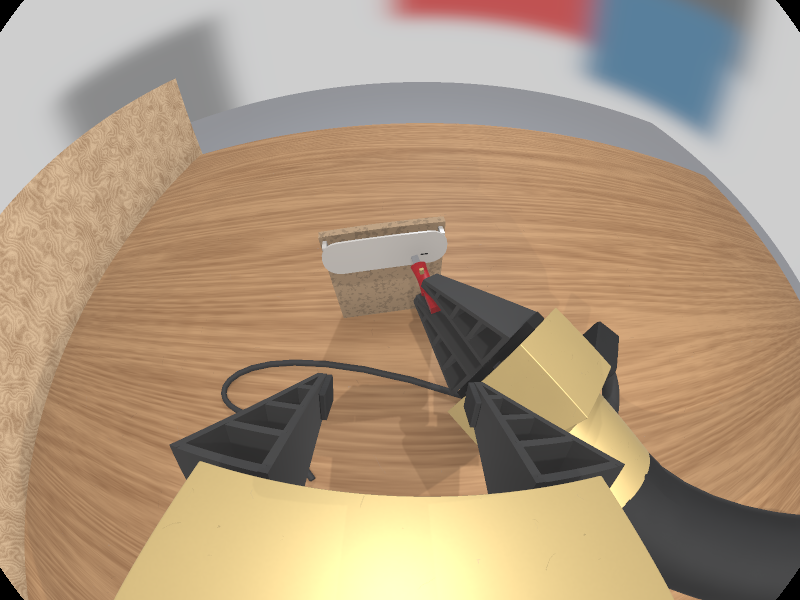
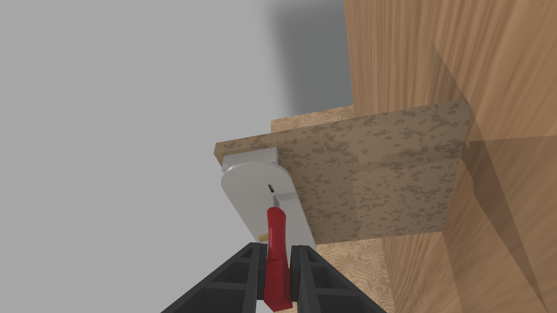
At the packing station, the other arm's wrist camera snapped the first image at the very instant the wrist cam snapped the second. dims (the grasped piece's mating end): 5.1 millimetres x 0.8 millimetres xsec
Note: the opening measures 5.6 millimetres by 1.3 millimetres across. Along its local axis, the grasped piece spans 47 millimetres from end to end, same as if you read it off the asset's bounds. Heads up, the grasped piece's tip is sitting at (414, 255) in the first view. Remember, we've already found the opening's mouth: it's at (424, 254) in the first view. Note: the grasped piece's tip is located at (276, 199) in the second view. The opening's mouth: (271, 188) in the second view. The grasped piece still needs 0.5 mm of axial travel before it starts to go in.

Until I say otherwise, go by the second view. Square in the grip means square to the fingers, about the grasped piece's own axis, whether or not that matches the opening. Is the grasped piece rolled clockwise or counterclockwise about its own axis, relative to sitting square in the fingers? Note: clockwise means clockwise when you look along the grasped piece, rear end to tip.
counterclockwise

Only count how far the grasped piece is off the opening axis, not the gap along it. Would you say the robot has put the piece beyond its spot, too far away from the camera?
Yes

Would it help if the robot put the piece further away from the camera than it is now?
No

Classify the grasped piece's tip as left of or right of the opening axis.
right

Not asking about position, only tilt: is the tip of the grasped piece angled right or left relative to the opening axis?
left

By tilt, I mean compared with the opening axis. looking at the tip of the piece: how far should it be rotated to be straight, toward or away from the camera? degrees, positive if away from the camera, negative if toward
-9°

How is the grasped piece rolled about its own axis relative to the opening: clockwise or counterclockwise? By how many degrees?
Hard to tell from this view: somewhere between 1 degree clockwise and 32 degrees counterclockwise. A closer look or another angle would help.

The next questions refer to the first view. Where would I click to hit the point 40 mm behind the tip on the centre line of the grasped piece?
(433, 300)

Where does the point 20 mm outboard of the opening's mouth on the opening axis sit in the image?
(429, 274)

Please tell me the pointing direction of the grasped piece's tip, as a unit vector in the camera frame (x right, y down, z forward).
[-0.28, -0.80, 0.53]

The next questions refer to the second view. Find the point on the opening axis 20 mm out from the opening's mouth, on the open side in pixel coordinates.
(269, 231)

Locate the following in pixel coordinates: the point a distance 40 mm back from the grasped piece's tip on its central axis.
(278, 285)

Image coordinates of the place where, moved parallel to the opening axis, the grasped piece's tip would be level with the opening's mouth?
(276, 198)

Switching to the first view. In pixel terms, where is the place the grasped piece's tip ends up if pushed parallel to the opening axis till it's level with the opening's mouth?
(413, 255)

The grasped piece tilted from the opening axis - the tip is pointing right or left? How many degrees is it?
left, 7 degrees

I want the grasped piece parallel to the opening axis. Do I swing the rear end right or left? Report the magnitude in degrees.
left, 7 degrees

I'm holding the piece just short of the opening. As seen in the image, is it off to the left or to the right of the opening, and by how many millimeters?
To the left, 7.3 mm

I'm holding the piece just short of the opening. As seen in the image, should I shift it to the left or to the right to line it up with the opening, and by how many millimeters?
To the right, 7.3 mm
